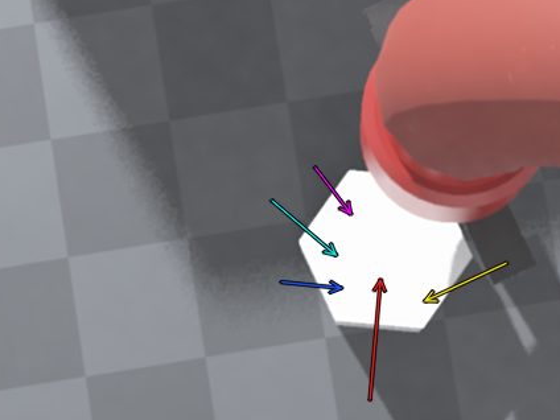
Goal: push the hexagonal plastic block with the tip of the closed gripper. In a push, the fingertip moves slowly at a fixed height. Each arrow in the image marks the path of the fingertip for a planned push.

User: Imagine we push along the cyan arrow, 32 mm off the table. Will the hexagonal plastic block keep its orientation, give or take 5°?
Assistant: No.
